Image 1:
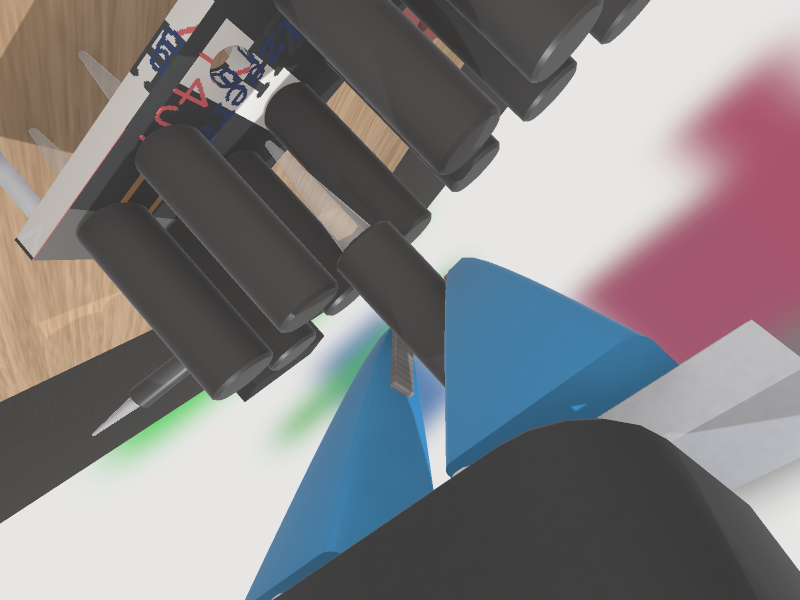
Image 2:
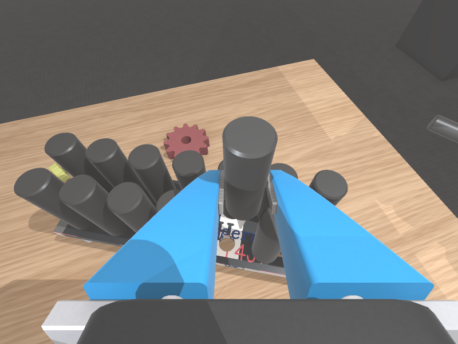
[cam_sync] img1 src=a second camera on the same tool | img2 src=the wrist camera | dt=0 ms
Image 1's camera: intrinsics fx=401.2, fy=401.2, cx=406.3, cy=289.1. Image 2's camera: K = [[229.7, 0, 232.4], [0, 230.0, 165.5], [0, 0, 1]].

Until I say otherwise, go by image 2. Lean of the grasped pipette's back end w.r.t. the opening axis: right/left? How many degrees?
0°
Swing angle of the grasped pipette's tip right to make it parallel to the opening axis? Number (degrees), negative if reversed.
0
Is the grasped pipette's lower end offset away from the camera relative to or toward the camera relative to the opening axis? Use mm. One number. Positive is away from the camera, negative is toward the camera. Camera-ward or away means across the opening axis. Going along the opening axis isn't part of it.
7
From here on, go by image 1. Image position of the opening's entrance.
(231, 67)
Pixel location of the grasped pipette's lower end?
(268, 143)
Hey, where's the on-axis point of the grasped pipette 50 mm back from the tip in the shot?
(394, 279)
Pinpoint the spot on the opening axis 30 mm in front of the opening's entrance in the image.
(311, 152)
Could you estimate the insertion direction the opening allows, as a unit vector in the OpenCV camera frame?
[-0.68, -0.73, 0.09]
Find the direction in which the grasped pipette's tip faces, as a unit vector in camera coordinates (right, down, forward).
[-0.68, -0.73, 0.08]
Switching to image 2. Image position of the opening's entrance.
(226, 243)
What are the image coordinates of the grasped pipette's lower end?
(240, 227)
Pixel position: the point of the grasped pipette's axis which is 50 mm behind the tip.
(243, 194)
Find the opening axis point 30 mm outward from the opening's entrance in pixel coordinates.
(226, 229)
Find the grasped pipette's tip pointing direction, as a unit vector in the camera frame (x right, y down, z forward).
[-0.01, 0.55, 0.83]
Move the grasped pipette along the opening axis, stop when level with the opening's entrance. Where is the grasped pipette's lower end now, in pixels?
(239, 234)
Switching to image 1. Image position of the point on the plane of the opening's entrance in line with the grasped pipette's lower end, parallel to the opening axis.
(232, 104)
